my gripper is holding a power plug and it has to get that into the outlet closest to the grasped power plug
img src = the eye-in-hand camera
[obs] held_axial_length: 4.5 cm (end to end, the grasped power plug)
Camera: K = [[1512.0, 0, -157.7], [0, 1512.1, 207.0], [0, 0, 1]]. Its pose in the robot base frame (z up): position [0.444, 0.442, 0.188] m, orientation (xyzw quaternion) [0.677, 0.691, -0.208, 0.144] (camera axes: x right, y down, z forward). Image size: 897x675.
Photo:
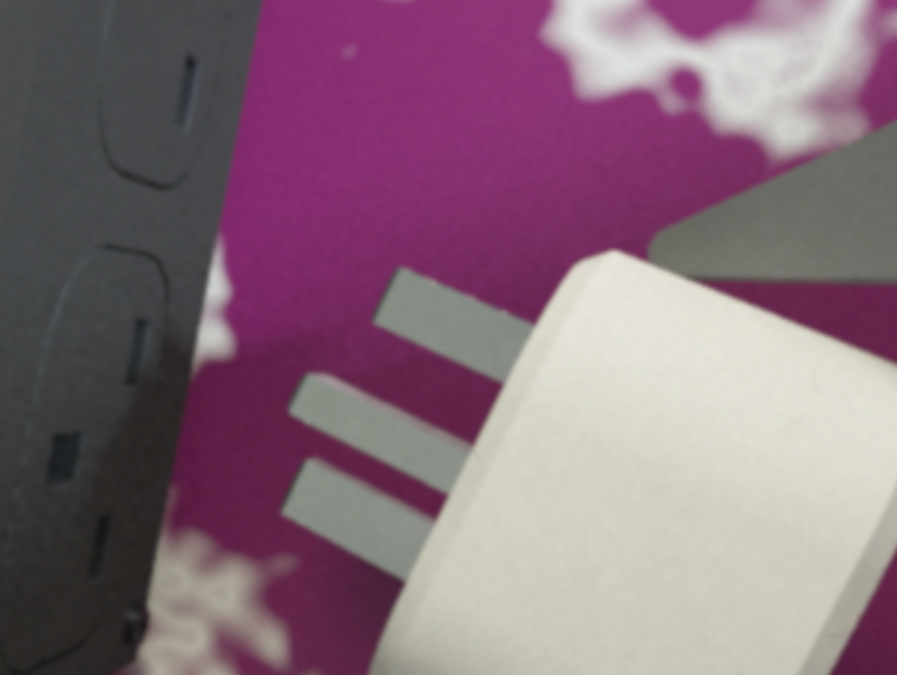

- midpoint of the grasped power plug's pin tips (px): (320, 390)
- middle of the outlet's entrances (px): (91, 455)
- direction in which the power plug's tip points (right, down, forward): [-0.78, -0.40, 0.48]
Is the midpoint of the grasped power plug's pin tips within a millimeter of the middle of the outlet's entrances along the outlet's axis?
no
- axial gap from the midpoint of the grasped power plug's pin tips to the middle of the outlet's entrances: 21.7 mm
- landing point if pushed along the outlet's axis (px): (113, 344)
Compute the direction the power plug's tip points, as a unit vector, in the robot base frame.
[-0.41, -0.91, -0.01]
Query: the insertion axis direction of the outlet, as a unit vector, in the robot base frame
[-0.17, -0.99, 0.00]
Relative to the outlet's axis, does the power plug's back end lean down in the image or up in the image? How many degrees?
down, 14°
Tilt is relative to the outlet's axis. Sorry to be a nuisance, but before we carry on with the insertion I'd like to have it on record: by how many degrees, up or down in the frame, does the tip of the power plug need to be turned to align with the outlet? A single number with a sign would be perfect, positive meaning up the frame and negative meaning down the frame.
-14°
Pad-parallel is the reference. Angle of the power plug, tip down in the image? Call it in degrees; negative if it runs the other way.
-22
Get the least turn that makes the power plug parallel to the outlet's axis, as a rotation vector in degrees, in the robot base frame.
[-1, 0, 14]
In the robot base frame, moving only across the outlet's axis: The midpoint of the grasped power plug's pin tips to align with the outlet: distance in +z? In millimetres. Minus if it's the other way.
+0.3
